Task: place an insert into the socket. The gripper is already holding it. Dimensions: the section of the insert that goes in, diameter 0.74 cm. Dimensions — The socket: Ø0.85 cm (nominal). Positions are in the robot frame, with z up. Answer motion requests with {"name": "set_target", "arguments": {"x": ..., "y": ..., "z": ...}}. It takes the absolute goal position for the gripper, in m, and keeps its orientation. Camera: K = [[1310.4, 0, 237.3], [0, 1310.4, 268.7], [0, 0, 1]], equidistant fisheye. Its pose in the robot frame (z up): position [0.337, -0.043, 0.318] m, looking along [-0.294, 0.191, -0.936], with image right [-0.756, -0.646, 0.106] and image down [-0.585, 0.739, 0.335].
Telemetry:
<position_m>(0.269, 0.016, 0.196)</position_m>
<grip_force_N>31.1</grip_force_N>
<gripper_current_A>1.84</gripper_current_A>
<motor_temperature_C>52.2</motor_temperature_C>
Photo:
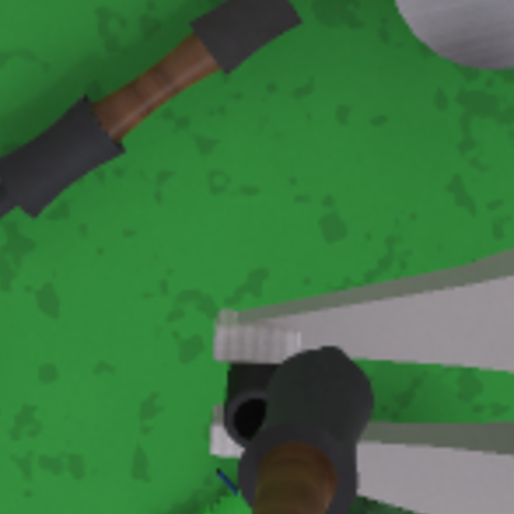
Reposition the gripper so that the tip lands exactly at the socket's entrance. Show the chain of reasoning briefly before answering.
Now at (0.269, 0.016, 0.196)
Move by (0.001, 0.017, -0.004)
x: 0.269 + 0.001 = 0.270
y: 0.016 + 0.017 = 0.033
z: 0.196 - 0.004 = 0.192
Answer: {"name": "set_target", "arguments": {"x": 0.270, "y": 0.033, "z": 0.192}}

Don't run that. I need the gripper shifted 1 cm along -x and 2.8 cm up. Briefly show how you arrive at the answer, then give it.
Now at (0.269, 0.016, 0.196)
Move by (-0.010, 0.000, 0.028)
x: 0.269 - 0.010 = 0.259
y: 0.016 + 0.000 = 0.016
z: 0.196 + 0.028 = 0.224
Answer: {"name": "set_target", "arguments": {"x": 0.259, "y": 0.016, "z": 0.224}}
